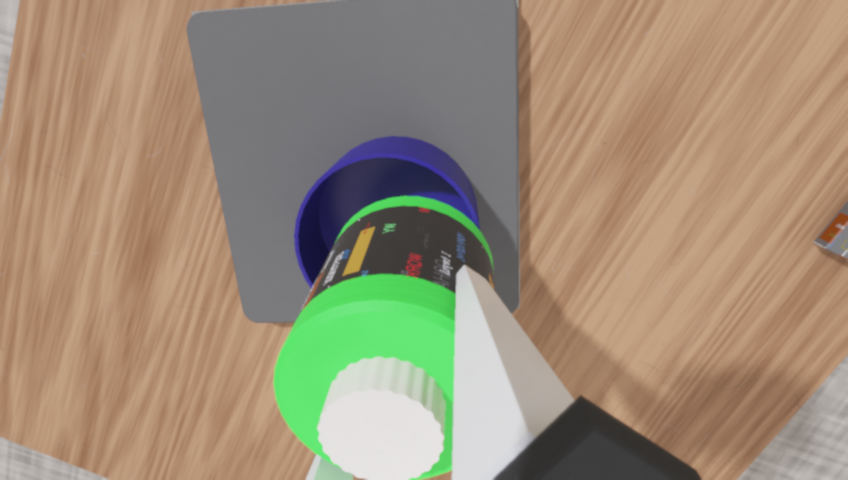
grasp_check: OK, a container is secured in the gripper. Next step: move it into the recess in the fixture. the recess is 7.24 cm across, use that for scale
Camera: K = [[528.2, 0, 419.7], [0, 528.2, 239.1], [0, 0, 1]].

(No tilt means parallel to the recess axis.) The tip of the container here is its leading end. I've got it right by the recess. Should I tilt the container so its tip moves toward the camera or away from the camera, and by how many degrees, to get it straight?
Tip away from the camera, 6°
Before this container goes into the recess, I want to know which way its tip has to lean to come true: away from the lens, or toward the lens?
Away from the lens
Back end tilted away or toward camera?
away
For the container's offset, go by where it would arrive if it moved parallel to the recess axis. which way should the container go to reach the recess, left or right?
left
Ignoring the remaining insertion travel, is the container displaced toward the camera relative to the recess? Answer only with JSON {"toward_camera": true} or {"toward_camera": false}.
{"toward_camera": false}
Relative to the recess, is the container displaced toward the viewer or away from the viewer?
Away from the viewer
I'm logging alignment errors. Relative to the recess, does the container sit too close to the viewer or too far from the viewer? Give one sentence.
It sits too far from the viewer.
